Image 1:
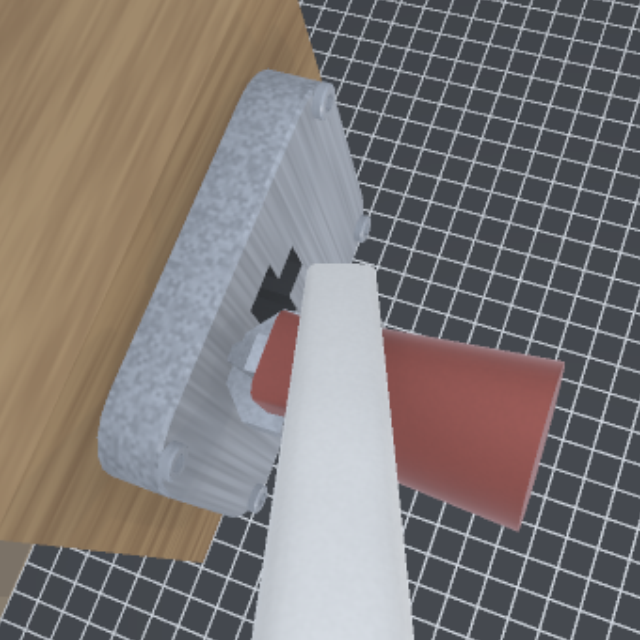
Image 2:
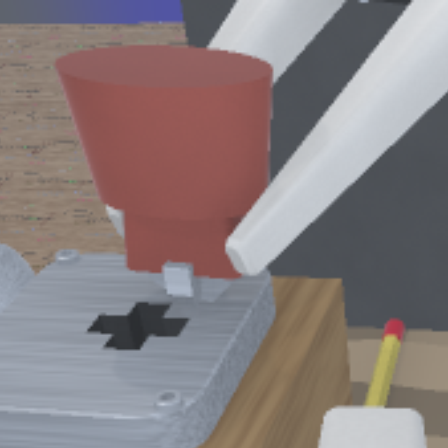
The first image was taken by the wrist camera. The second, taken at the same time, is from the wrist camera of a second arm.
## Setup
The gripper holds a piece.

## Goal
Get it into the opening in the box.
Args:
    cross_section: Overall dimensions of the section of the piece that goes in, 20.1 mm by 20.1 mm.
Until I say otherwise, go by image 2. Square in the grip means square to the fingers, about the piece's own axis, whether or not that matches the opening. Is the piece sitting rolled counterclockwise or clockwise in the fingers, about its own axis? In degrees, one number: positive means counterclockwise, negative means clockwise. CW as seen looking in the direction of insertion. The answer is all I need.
24.5
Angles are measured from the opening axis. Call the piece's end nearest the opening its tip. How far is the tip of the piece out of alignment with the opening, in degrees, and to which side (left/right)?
1.9 degrees, left
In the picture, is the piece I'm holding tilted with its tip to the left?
Yes
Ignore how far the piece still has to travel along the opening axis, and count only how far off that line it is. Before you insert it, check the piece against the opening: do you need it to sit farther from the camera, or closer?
Closer
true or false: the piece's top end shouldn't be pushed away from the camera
false
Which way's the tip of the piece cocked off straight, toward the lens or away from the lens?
Away
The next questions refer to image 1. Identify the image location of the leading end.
(238, 360)
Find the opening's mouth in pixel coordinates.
(275, 309)
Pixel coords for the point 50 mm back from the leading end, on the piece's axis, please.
(526, 445)
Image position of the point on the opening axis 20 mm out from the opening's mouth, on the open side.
(375, 341)
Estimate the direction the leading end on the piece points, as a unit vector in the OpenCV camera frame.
[-0.93, -0.26, 0.26]
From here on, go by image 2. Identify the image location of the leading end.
(197, 297)
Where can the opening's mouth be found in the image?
(138, 325)
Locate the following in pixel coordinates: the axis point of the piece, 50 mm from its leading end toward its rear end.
(164, 77)
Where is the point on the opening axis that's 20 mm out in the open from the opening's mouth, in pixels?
(119, 243)
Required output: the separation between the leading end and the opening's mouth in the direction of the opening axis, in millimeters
1.1 mm
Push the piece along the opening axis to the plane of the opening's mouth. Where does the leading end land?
(197, 301)
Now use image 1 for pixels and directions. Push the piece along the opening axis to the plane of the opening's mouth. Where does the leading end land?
(232, 358)
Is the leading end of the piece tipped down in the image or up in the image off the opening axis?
down
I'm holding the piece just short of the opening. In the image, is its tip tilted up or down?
Down
